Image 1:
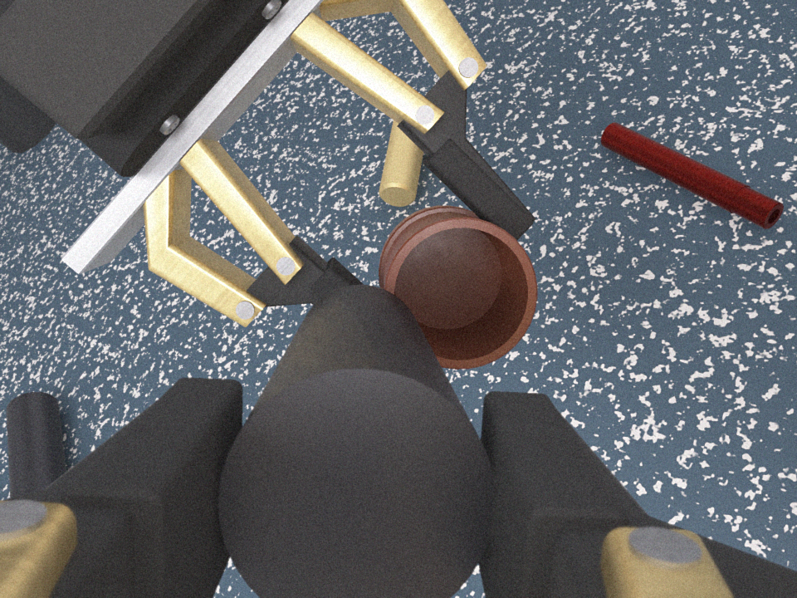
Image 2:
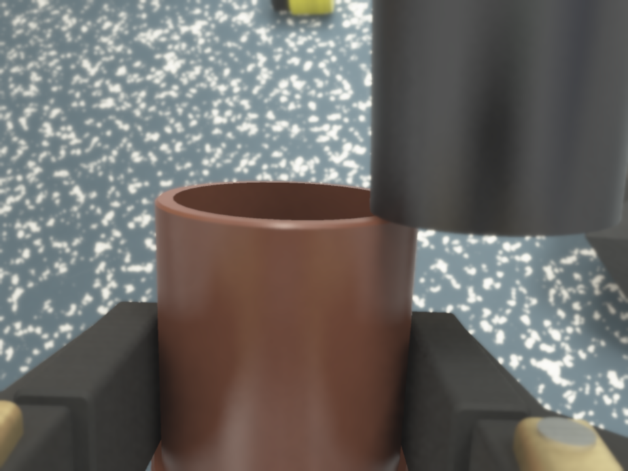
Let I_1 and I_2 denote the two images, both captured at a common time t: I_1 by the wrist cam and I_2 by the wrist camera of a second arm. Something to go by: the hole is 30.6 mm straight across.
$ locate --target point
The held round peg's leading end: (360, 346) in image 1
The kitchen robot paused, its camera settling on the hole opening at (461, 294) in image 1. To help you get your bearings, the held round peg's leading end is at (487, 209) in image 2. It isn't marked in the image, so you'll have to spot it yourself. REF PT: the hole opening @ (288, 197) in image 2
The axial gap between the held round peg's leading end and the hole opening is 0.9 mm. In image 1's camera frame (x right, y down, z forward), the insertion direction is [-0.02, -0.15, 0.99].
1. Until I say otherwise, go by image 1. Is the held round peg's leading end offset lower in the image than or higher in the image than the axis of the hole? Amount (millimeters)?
lower, 11.6 mm

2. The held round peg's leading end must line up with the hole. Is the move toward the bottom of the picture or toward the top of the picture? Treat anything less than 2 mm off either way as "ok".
up

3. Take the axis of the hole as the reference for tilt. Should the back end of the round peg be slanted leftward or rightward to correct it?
It should be slanted leftward.

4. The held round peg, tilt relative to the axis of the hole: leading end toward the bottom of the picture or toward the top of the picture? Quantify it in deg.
down, 2 degrees

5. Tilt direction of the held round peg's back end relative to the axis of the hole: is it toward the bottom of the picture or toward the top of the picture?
up
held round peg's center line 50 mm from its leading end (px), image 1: (359, 402)
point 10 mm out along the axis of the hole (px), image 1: (466, 301)
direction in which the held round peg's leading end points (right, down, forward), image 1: [-0.05, -0.11, 0.99]
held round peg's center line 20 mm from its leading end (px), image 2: (498, 34)
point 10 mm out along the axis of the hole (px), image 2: (290, 122)
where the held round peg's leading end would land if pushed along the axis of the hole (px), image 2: (486, 216)
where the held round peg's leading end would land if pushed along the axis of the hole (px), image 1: (360, 345)
